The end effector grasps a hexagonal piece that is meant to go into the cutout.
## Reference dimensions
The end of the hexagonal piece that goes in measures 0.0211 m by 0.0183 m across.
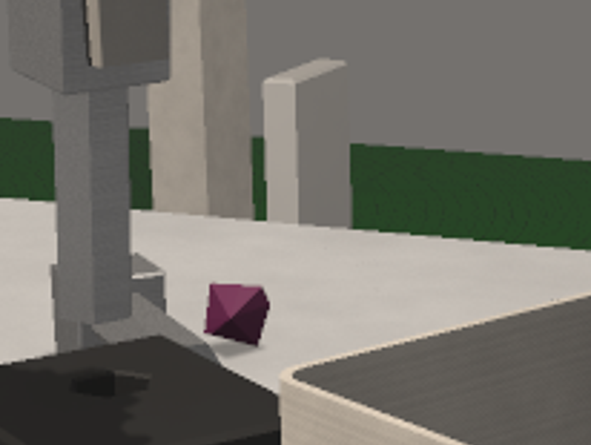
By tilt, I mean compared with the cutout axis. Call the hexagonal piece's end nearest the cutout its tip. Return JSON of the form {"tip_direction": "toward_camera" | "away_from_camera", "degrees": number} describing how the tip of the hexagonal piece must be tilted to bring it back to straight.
{"tip_direction": "toward_camera", "degrees": 4.1}

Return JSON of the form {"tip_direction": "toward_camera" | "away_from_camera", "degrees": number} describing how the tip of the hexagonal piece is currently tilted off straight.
{"tip_direction": "away_from_camera", "degrees": 4.1}

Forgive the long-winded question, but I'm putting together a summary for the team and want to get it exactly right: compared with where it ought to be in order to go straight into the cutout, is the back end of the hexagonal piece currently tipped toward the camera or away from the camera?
Toward

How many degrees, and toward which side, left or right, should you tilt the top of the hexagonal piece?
1.9 degrees, left

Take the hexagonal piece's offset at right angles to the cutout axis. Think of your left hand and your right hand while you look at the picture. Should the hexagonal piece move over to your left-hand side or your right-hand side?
It should move over to the right-hand side.

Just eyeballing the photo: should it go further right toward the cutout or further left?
It should go further right.

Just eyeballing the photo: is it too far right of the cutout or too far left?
It's too far left.
